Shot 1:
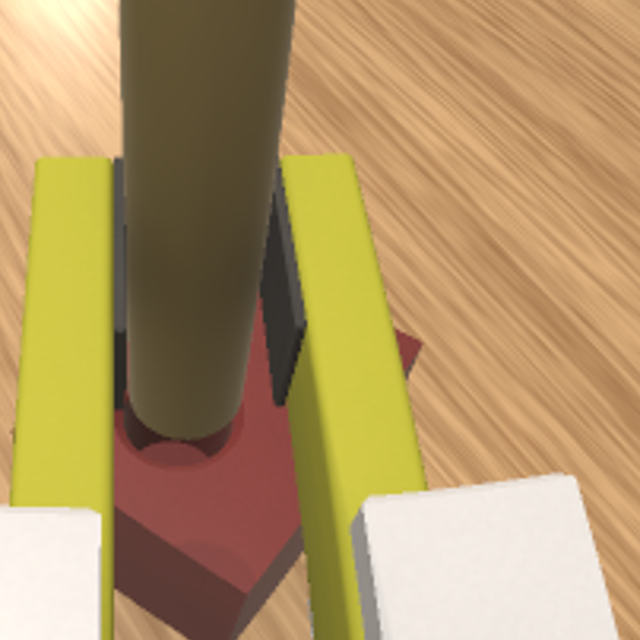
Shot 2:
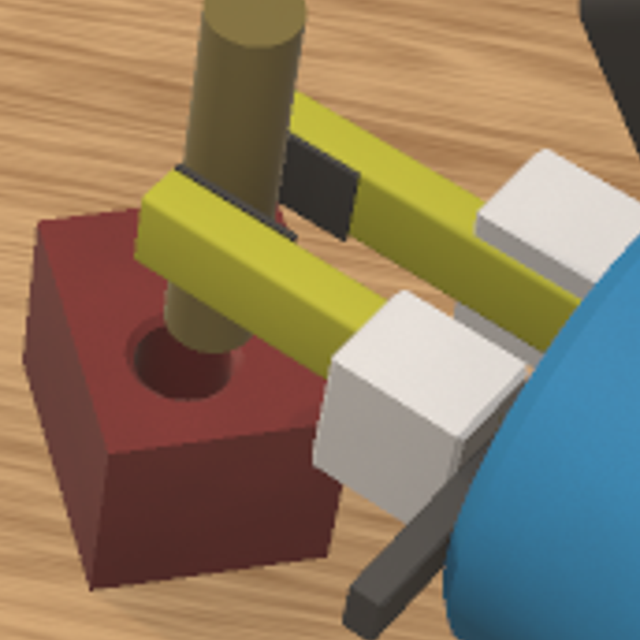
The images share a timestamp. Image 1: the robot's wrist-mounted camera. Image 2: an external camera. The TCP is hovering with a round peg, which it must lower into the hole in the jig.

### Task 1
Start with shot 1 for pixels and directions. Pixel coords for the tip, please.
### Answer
(185, 390)
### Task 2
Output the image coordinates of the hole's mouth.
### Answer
(178, 413)
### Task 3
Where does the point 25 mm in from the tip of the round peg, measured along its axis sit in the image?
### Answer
(192, 286)
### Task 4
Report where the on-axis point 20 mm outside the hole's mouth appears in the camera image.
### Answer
(186, 344)
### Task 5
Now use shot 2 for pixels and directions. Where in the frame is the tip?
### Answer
(211, 316)
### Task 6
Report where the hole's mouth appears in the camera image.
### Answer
(184, 356)
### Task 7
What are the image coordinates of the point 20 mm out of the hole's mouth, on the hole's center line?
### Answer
(196, 281)
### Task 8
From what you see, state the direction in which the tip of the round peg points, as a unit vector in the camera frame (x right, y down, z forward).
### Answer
[0.02, 0.63, 0.77]
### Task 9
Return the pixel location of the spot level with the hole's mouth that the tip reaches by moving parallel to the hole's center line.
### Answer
(202, 367)
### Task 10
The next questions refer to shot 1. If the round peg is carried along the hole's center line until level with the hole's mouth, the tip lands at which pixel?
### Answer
(180, 435)
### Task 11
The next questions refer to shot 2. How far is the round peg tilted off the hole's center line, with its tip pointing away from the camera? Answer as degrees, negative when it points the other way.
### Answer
1.2
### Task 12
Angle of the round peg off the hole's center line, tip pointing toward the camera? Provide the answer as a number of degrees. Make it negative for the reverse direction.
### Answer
-1.2
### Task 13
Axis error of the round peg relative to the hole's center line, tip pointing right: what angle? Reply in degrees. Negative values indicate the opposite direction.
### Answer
0.7
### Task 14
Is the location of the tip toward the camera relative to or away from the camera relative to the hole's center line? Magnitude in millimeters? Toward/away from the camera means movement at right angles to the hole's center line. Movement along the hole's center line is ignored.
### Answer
1.9 mm toward
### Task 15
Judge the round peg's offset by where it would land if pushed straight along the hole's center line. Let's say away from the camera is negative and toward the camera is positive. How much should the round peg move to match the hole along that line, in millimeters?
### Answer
-1.9 mm
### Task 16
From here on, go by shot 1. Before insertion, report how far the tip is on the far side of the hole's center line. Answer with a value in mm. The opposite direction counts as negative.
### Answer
-3.9
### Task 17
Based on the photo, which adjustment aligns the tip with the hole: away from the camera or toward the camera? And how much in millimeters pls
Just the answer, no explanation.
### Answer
3.9 mm away
